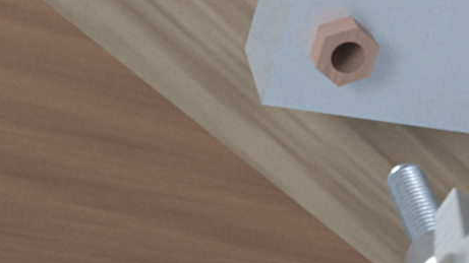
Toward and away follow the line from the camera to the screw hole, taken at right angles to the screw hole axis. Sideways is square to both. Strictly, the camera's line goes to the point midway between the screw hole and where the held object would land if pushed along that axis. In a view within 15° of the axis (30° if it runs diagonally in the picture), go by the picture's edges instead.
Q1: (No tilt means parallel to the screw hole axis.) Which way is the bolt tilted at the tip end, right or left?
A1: Right

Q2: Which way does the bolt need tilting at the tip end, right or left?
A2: Left

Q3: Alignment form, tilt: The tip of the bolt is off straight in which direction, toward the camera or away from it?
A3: The tip is off straight by 4° away from the camera.

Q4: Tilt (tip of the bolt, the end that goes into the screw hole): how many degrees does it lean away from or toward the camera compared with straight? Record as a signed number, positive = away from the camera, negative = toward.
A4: 4°

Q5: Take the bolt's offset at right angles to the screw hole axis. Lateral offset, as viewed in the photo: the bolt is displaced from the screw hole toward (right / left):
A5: Left

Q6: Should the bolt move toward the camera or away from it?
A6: away

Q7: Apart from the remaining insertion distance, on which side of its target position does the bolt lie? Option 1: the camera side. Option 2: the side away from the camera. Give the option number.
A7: 1

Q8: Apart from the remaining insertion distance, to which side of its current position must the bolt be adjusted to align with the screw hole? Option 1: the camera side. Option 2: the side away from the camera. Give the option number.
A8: 2
